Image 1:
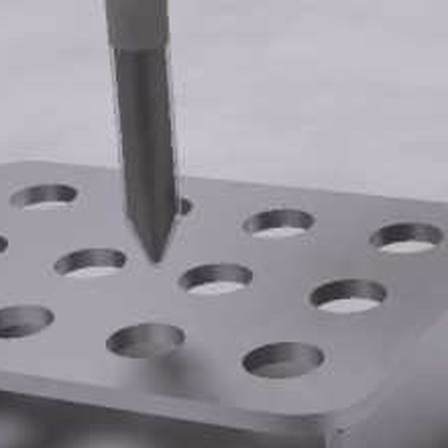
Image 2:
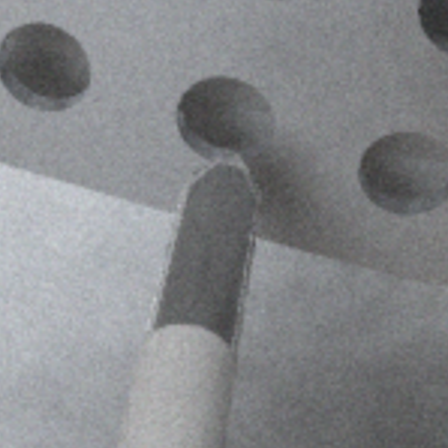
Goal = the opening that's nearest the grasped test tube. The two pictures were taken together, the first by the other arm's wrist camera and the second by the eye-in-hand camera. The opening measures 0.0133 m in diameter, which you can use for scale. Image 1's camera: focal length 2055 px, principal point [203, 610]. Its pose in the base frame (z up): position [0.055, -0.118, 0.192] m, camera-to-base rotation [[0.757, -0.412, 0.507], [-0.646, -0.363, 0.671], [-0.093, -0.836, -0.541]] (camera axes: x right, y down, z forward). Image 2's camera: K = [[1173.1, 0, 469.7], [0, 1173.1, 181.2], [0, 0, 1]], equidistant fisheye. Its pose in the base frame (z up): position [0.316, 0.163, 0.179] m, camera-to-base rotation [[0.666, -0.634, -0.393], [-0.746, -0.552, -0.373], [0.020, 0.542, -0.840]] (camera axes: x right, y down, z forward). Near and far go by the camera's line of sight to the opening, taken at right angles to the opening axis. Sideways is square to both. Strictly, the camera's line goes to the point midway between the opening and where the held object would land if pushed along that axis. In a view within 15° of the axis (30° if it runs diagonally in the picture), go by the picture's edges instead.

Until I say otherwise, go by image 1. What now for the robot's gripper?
Shift the grasped test tube 3.2 mm left. Then guide it straight in.
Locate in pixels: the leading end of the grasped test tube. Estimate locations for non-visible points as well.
[156, 264]
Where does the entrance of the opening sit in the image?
[145, 340]
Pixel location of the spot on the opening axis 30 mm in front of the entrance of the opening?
[124, 168]
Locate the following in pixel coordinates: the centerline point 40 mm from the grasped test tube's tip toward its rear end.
[137, 22]
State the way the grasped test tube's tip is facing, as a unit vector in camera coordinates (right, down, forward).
[0.06, 0.84, 0.55]
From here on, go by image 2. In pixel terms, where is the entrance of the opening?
[225, 121]
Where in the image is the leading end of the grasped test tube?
[230, 159]
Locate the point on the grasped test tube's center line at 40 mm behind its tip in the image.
[183, 381]
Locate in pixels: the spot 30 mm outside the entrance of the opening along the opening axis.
[183, 255]
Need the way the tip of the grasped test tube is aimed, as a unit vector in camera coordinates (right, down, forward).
[-0.05, -0.54, 0.84]
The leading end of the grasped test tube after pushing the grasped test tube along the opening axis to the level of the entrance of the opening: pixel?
[245, 109]
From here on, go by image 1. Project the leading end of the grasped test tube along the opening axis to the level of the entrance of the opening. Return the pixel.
[164, 335]
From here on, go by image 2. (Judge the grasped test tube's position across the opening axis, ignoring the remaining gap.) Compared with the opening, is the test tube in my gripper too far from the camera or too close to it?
It's too close to the camera.
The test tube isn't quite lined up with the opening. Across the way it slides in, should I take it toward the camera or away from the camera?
away
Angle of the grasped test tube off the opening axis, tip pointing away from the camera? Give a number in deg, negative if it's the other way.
+1
